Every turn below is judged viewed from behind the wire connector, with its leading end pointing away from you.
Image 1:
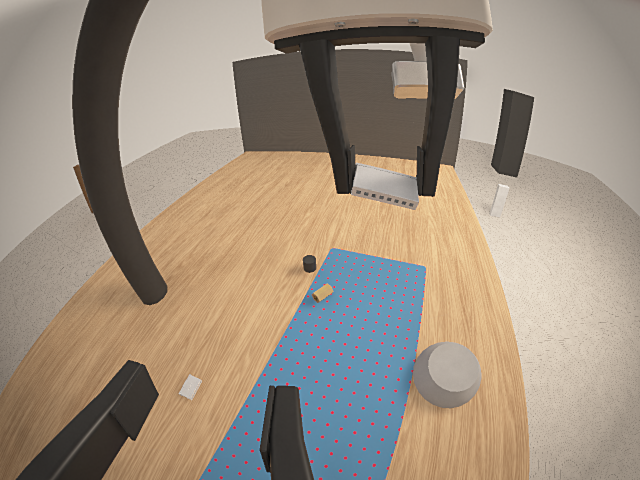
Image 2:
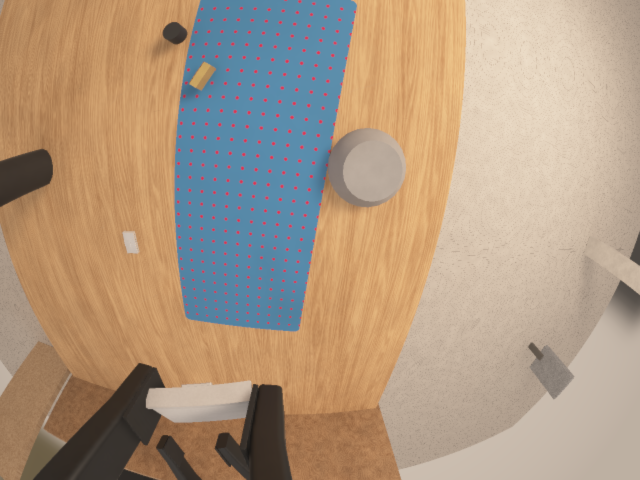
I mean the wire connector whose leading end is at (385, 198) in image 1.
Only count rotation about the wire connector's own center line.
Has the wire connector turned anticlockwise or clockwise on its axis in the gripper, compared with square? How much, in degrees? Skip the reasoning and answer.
15.3° anticlockwise
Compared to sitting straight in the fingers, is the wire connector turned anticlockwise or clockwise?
Anticlockwise
